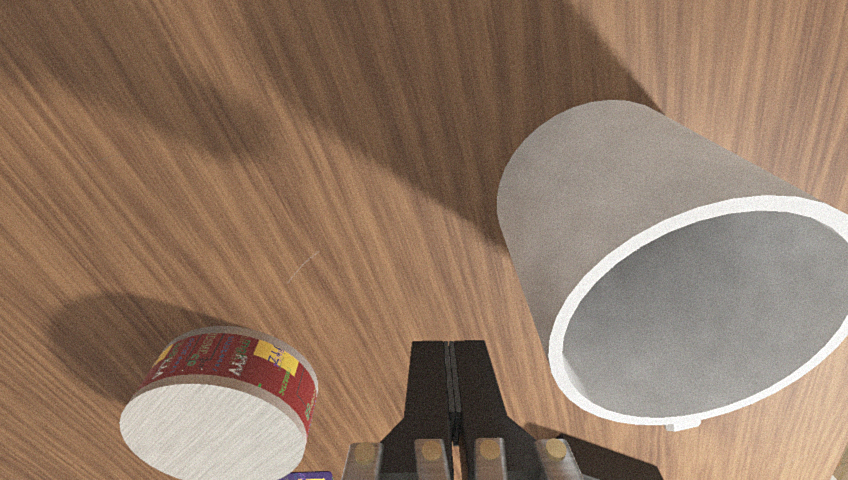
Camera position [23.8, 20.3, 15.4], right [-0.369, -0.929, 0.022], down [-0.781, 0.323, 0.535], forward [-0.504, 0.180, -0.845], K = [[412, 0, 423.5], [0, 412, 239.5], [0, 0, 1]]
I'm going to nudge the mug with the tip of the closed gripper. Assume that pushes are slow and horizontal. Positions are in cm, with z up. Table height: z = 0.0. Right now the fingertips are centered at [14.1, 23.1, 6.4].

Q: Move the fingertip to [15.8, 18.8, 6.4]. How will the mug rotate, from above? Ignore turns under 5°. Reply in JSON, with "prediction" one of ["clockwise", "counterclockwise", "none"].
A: {"prediction": "clockwise"}
